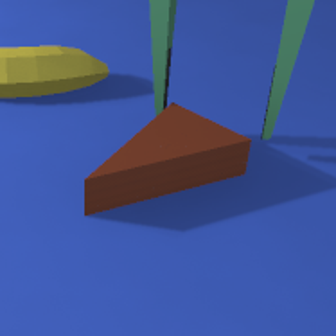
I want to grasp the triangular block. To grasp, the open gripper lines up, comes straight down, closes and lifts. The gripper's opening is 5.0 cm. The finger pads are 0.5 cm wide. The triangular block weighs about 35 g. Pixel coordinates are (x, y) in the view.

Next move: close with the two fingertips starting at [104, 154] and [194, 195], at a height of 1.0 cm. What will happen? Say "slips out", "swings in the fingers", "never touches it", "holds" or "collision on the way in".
holds
